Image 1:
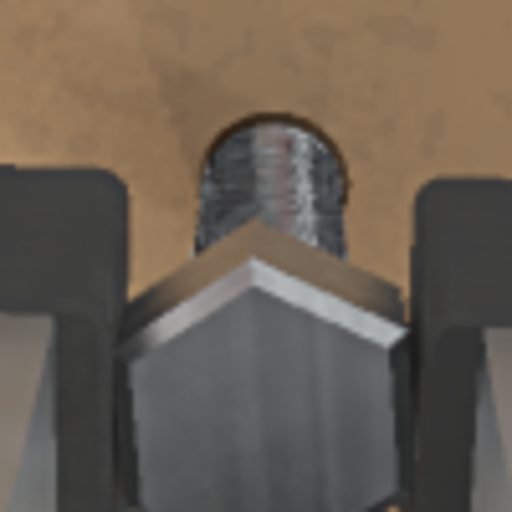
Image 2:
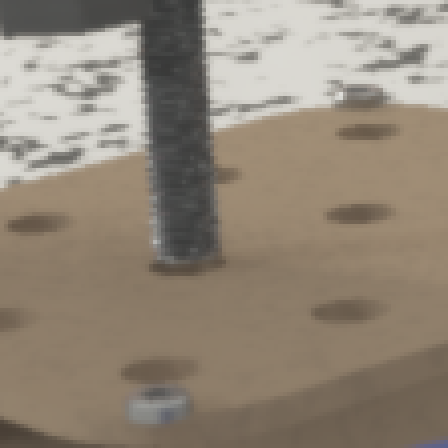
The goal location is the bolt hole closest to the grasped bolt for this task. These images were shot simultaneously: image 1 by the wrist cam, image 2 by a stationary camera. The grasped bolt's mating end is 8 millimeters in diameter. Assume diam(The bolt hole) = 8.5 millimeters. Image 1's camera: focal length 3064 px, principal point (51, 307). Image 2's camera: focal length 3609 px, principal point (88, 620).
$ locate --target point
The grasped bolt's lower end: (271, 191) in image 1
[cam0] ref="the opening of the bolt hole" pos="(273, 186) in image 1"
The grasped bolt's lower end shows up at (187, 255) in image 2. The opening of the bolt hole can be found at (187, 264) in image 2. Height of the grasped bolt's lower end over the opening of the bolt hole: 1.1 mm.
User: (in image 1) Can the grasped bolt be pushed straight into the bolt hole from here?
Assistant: Yes. It's lined up and straight, so guide it straight in.
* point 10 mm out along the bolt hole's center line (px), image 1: (271, 231)
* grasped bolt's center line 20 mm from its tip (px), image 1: (268, 290)
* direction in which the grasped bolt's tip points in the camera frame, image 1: [0.08, -0.28, 0.96]
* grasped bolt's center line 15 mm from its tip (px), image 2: (177, 125)
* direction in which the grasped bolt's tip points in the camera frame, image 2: [0.08, 0.92, 0.37]
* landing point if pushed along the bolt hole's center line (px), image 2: (188, 264)
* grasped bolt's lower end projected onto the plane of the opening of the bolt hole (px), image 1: (271, 187)
